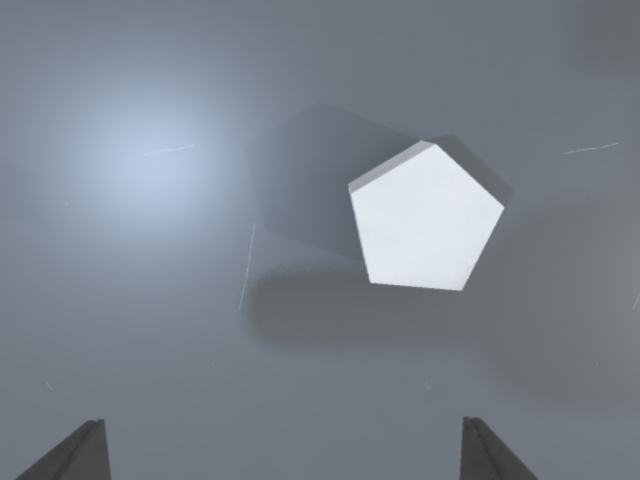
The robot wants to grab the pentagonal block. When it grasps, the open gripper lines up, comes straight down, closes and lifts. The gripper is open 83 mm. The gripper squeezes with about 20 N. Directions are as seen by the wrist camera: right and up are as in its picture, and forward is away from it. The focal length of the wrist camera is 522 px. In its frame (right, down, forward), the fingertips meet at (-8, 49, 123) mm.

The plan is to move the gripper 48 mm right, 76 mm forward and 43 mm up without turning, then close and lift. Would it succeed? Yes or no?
Yes

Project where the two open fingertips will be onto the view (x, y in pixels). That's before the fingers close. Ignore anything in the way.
(315, 258) and (533, 256)

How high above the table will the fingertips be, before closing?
4 mm

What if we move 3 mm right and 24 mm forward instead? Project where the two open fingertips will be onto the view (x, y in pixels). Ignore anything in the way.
(153, 416) and (447, 413)

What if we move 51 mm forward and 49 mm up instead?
(170, 243) and (419, 241)

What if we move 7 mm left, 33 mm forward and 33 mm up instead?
(129, 298) and (407, 295)

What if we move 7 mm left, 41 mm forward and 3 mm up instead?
(139, 389) and (403, 387)

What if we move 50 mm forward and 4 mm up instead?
(169, 378) and (420, 376)

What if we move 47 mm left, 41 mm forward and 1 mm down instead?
(12, 401) and (275, 399)

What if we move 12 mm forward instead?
(127, 431) and (448, 429)
